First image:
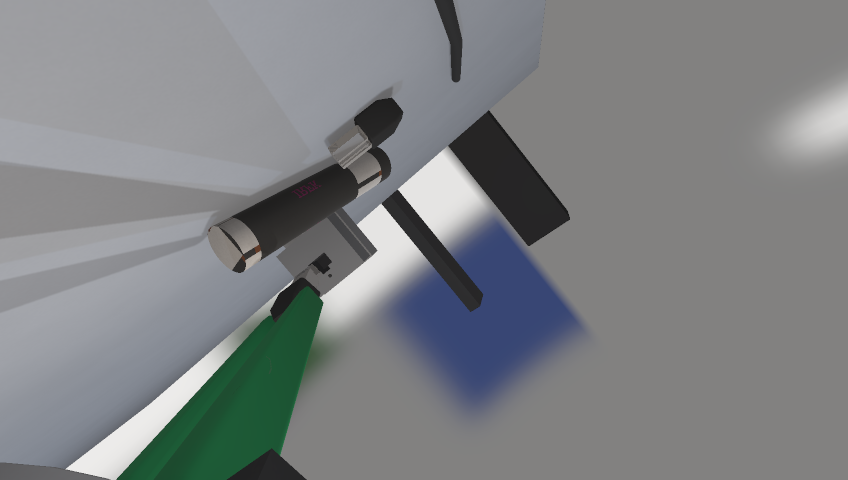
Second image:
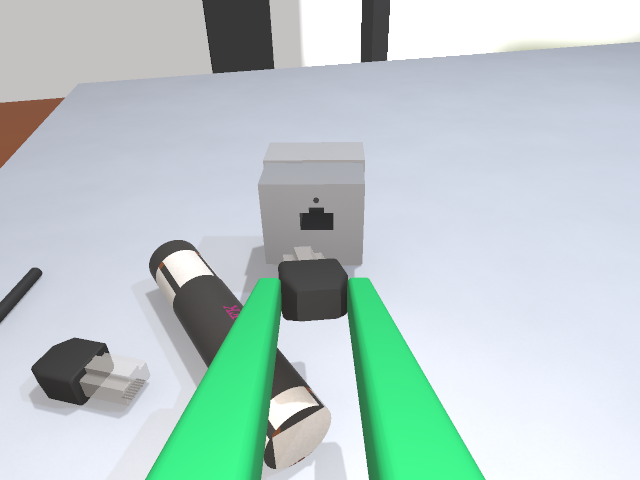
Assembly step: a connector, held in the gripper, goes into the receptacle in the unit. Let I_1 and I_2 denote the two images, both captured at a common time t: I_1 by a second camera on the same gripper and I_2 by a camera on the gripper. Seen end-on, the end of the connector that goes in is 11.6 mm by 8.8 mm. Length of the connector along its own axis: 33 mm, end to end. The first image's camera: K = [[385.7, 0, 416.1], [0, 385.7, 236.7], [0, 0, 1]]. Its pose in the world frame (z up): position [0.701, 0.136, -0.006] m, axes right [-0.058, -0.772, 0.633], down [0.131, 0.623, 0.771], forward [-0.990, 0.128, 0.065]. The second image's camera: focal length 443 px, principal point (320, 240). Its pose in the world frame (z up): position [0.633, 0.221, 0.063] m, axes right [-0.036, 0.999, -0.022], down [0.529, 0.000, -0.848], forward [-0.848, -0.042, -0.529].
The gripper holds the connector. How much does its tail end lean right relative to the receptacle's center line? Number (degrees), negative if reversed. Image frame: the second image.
9.2
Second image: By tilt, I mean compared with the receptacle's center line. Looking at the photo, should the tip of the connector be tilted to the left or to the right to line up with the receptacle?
To the right.
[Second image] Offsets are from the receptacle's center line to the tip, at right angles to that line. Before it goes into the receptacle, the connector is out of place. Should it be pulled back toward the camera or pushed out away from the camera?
Pushed out
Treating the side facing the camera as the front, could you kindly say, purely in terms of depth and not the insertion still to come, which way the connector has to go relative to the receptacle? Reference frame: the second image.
Toward the back
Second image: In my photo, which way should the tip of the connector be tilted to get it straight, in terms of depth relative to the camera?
Toward the camera
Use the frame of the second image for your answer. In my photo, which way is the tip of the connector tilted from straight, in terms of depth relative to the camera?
Away from the camera
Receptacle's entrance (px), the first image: (320, 263)
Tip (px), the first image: (308, 274)
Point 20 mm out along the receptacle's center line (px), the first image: (307, 271)
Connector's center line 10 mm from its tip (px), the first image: (303, 286)
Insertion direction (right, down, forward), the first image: [0.06, -0.13, 0.99]
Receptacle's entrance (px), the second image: (316, 221)
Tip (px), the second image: (302, 264)
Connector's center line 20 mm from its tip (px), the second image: (311, 286)
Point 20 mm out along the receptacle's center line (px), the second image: (314, 252)
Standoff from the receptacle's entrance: 28.8 mm
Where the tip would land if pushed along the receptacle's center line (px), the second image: (307, 217)
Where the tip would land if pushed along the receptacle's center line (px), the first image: (326, 262)
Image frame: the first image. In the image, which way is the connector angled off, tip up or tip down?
Tip up
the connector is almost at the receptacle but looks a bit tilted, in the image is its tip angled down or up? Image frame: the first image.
its tip is angled up.
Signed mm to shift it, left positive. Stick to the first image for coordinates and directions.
3.4 mm
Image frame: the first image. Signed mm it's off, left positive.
-3.4 mm
